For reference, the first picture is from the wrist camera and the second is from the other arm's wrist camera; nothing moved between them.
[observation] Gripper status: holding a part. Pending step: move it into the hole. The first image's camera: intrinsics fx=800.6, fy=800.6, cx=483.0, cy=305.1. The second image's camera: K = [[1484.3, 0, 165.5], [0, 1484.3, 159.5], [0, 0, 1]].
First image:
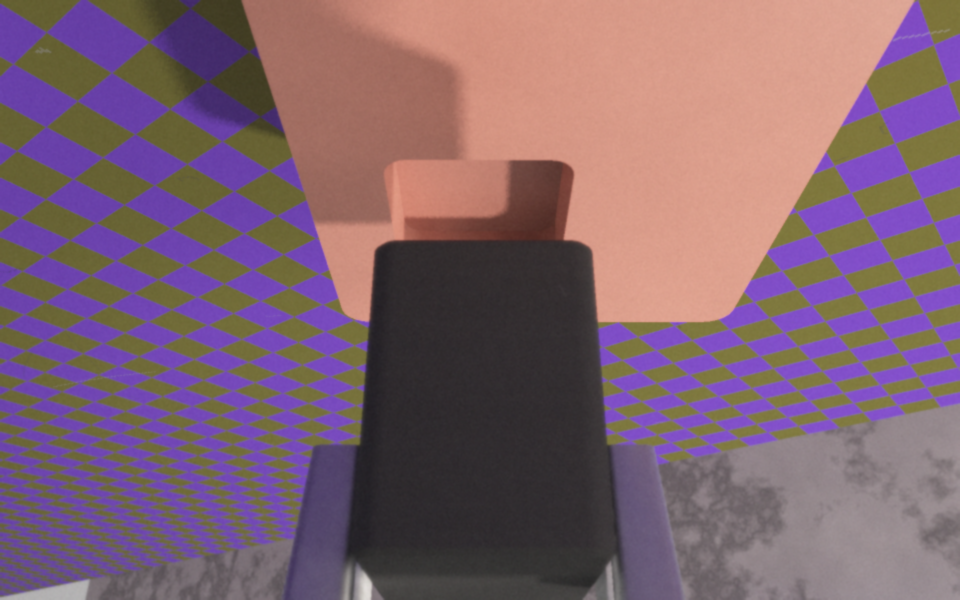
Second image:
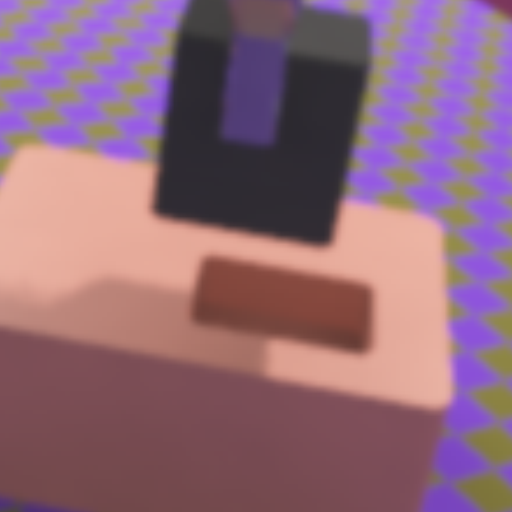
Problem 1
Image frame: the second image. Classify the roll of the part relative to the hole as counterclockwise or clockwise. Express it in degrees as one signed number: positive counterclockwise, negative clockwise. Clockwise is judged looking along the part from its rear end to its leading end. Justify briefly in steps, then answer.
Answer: Across its leading end, its midline runs from (160, 187) to (332, 218)
Matched to the hole, that would run from (160, 187) to (332, 219)
So it's rolled about 0°
Final answer: 0
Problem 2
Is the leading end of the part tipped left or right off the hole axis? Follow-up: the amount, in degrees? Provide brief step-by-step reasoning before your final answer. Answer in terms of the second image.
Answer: Leading end at (245, 203)
10 mm back along its center line: (253, 158)
If it were straight, that would be at (253, 158)
The difference has a component of 0.0 px left
At about 5.1 px/mm, that's 0.0 / 5.1 = 0.0 mm
Its rear end leans asin(0.0 / 10) = 0° that way
Final answer: 0 degrees
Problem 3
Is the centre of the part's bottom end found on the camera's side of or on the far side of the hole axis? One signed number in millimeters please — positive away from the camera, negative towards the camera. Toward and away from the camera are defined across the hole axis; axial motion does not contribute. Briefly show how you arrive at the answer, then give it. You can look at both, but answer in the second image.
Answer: The second image: leading end at (245, 203), hole at (283, 302)
The first image: leading end at (483, 305), hole at (479, 230)
Let g be the gap along the axis, d the offset away from the second image's camera, and s the offset to the right in the second image
s ≈ -11.2 mm
In the second image it looks 17.8 mm out along the axis: 0.86 g + 0.51 d + 0.01 s = 17.8
In the first image it looks 0.6 mm across the axis (right is positive): 1.0 d - 0.01 s = 0.6
Solving: g = 20.5 mm, d = 0.5 mm
Final answer: 0.5
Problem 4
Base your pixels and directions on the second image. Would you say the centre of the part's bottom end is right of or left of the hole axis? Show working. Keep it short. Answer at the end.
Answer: Leading end at (245, 203), hole at (283, 302)
Gap along the axis ≈ 20.6 mm
Pushed straight in, it lands at (230, 290)
Its miss has a component of 54.7 px left
Scale that way ≈ 4.89 px/mm
Offset = 54.7 / 4.89 = 11.2 mm
Final answer: Left
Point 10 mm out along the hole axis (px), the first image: (479, 281)
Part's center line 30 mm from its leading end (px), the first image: (483, 513)
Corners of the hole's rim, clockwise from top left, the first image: (381, 159), (576, 160), (556, 285), (403, 285)
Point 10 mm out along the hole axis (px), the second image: (292, 260)
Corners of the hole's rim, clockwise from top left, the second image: (202, 251), (374, 283), (373, 358), (185, 322)
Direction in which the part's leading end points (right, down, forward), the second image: [-0.13, 0.89, 0.44]
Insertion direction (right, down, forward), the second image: [-0.13, 0.89, 0.44]
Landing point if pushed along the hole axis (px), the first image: (483, 190)
